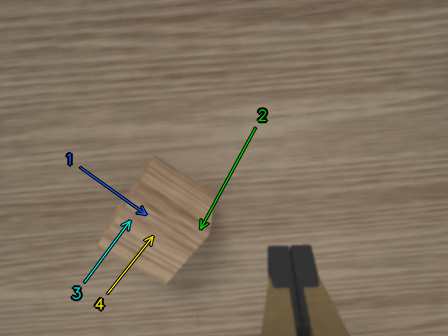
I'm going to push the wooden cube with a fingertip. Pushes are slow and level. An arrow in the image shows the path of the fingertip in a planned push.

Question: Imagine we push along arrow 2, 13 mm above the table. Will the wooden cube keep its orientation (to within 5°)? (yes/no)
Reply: no
